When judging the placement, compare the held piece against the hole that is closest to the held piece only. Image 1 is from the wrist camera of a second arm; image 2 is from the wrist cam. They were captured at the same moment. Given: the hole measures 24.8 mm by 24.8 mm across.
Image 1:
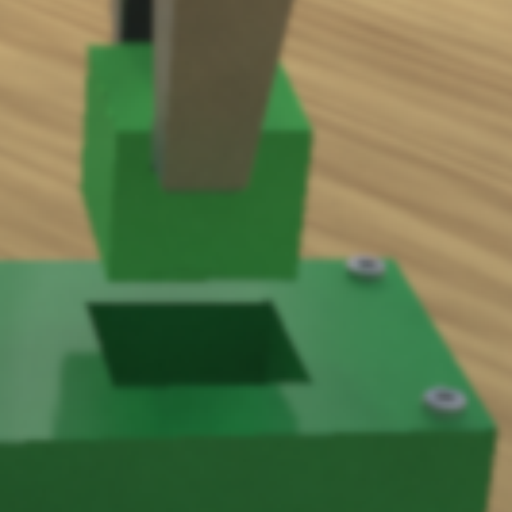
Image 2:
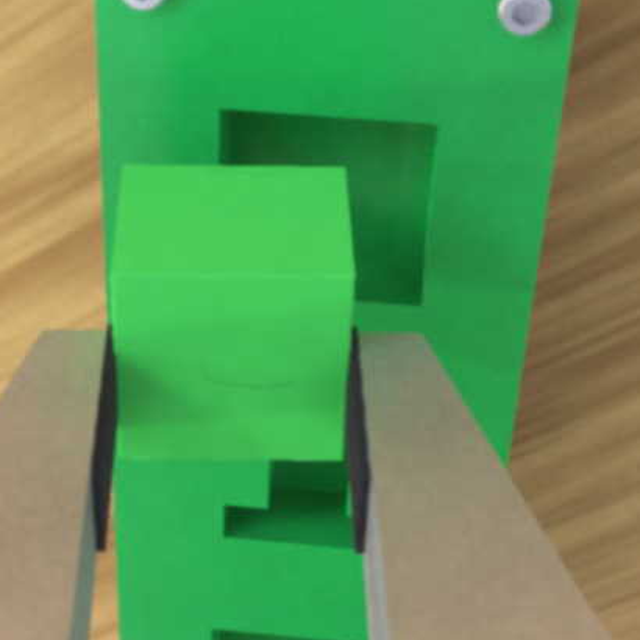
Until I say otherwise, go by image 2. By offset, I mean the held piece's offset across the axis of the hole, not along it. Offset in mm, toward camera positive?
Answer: -1 mm
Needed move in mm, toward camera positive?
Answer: 1 mm
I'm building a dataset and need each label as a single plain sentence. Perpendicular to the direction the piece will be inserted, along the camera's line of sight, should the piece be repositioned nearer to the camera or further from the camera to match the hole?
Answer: It should be repositioned nearer to the camera.
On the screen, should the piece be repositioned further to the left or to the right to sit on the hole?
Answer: It should be repositioned further to the right.
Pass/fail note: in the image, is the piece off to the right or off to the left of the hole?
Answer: Off to the left
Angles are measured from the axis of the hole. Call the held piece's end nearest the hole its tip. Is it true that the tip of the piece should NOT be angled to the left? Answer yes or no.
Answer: yes
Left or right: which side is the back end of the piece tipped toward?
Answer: Right
